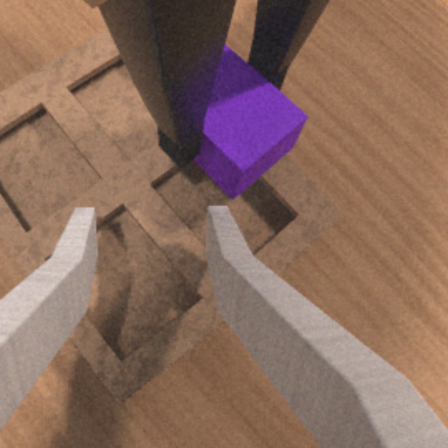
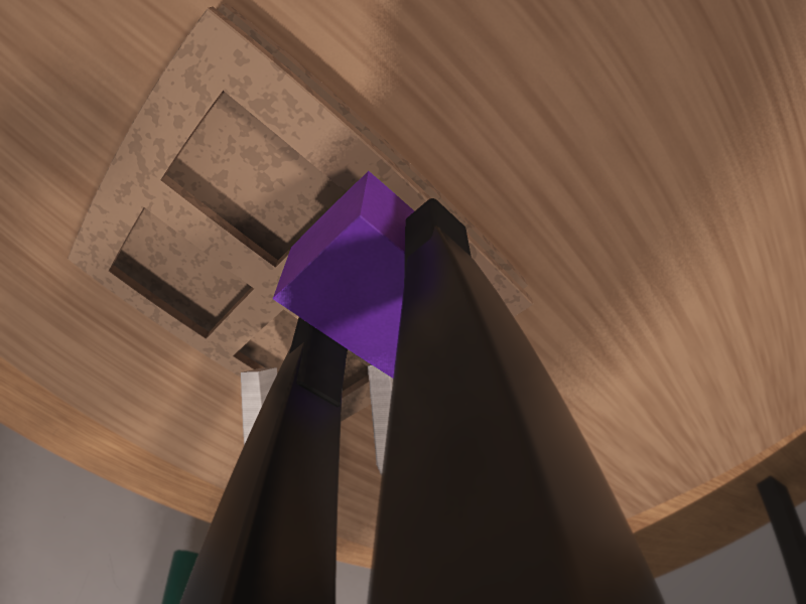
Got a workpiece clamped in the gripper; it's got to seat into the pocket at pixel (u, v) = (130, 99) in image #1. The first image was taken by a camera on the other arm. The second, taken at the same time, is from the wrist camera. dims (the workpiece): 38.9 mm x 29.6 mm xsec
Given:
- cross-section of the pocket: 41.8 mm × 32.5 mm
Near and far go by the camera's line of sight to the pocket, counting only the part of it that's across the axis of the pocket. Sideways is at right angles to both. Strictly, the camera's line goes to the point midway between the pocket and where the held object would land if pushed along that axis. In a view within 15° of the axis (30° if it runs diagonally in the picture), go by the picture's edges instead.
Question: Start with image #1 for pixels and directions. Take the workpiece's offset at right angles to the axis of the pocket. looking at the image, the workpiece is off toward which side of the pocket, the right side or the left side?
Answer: the right side
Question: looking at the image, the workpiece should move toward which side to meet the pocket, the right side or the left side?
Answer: the left side
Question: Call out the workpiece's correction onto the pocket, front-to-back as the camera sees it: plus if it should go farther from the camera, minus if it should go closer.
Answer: +18 mm
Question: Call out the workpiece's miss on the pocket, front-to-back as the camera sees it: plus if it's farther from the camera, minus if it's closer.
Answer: -18 mm
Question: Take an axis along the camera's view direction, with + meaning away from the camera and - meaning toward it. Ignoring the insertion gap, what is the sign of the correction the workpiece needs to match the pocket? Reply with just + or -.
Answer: +
